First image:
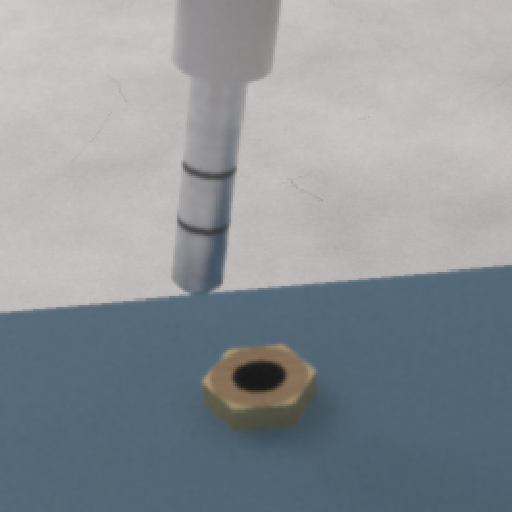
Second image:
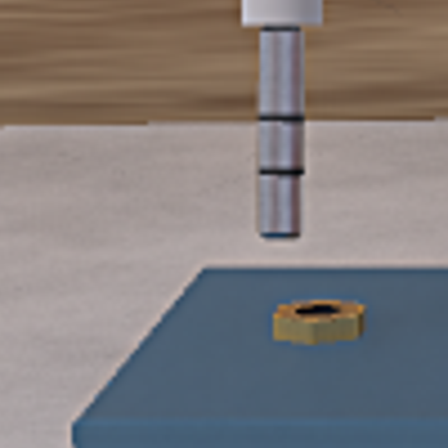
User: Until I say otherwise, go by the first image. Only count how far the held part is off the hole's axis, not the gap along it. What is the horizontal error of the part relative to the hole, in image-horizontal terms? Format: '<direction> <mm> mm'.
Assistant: left 6.7 mm

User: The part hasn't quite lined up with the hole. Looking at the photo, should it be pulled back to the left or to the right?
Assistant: It should be pulled back to the right.

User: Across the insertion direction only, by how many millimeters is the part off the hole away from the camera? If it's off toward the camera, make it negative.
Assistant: +3.8 mm

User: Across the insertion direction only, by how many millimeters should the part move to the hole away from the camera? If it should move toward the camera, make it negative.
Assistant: -3.8 mm

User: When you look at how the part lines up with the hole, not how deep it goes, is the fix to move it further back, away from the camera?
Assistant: No

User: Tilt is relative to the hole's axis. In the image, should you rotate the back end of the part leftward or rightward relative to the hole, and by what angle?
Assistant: Leftward, 10.2°
